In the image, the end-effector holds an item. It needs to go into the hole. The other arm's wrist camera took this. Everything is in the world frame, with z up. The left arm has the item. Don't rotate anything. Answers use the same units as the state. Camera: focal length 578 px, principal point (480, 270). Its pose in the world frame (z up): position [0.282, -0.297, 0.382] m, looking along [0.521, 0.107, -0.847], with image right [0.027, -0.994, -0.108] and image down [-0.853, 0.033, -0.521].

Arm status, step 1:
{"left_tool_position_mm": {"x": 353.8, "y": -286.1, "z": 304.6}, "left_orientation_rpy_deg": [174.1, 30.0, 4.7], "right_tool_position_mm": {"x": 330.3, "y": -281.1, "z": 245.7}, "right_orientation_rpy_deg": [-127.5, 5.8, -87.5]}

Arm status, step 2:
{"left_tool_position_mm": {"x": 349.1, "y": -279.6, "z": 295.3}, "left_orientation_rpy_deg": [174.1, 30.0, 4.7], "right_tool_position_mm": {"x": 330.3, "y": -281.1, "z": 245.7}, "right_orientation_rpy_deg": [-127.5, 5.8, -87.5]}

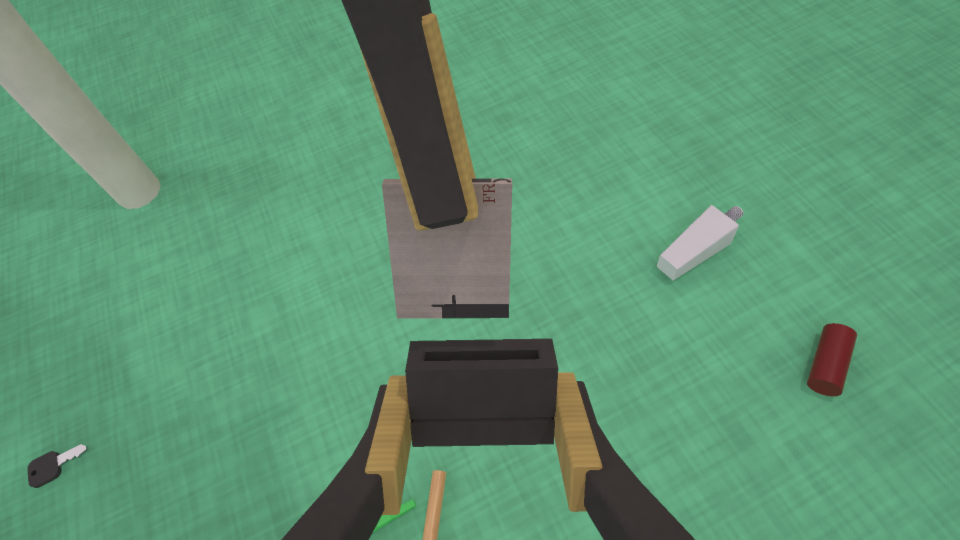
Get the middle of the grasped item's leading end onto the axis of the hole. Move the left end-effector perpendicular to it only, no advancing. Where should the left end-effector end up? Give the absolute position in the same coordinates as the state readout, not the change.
{"x": 349.0, "y": -285.6, "z": 294.9}
